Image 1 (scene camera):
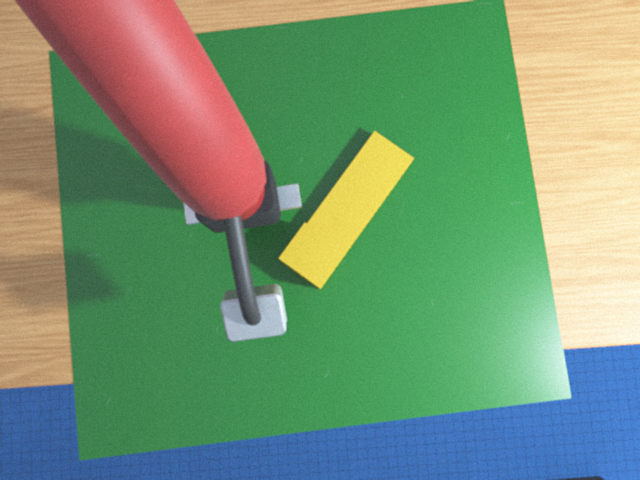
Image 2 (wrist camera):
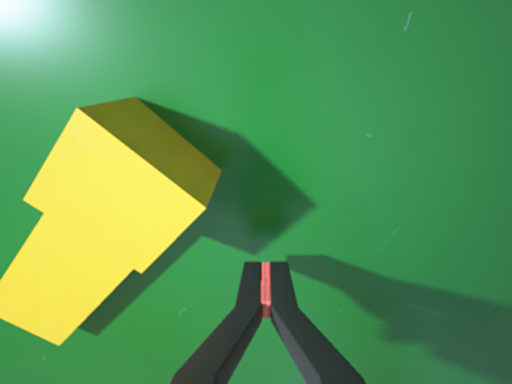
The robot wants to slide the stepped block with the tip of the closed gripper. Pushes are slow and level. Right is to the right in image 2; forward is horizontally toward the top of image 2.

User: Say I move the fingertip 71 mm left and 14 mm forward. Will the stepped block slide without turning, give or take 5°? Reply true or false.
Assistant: true

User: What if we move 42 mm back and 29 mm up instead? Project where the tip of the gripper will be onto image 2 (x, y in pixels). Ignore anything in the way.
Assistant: (264, 377)

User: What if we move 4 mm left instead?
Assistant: (258, 269)
